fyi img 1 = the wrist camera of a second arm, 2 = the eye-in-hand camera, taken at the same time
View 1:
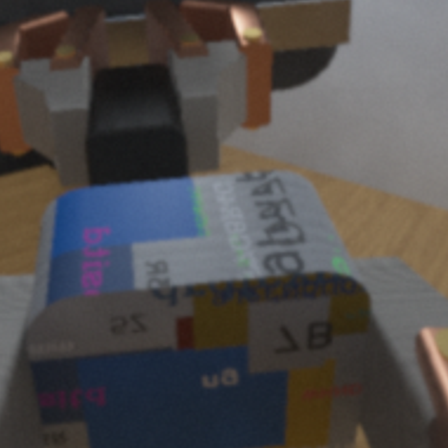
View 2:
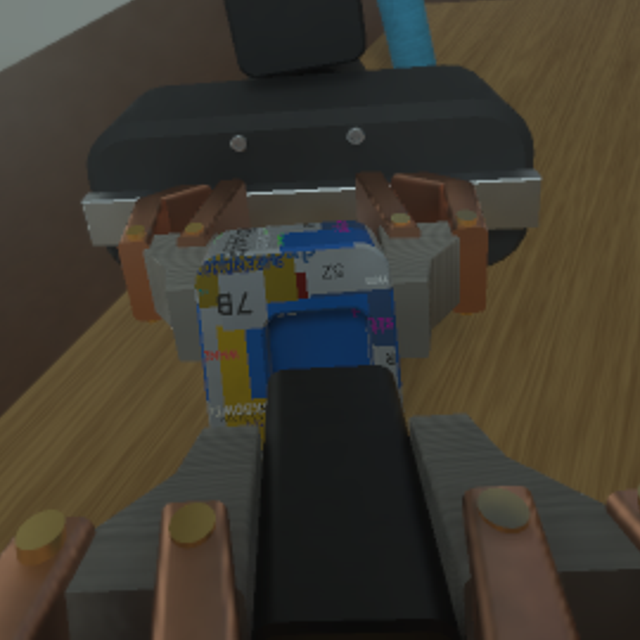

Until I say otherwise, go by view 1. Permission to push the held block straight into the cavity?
Not yet. Tilt the held block's back end 10.2° closer to the camera, pivoting on its tip. Shift the held block 1 mm right and 4 mm farther from the camera. Then push it straight in.
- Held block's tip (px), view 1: [138, 175]
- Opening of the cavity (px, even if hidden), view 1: [157, 302]
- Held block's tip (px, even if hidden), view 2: [333, 417]
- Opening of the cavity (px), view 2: [321, 364]
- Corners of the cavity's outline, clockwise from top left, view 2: [263, 317], [369, 309], [379, 412], [273, 419]
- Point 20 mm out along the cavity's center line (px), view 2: [328, 435]
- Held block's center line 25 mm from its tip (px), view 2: [351, 609]
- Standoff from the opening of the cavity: 22 mm
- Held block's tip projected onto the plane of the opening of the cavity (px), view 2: [324, 343]
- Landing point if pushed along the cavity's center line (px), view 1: [148, 282]
